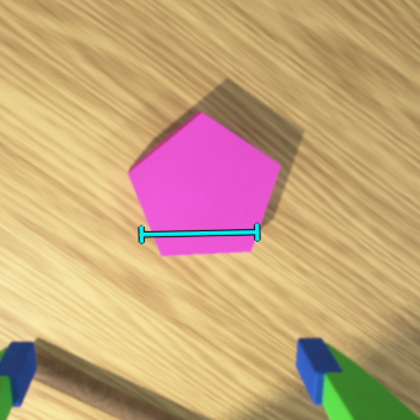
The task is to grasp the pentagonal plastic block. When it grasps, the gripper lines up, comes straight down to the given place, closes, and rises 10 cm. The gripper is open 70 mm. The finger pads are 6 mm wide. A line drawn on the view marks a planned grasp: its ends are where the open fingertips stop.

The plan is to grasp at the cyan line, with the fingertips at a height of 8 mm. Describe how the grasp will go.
It's held firmly, and lifts cleanly.
